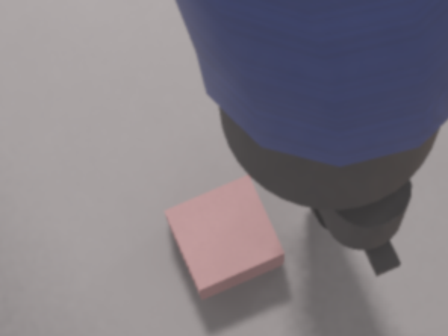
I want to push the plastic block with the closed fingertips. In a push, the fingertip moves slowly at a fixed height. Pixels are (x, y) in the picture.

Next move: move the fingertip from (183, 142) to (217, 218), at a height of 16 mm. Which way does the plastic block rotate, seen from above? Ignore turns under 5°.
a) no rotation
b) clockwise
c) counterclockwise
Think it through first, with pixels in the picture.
In the picture, it goes mostly down.
The center of mass is at (225, 237).
The push's line passes through the center of mass.
Pushing down, through the center of mass, slides it with almost no turn.
Answer: a
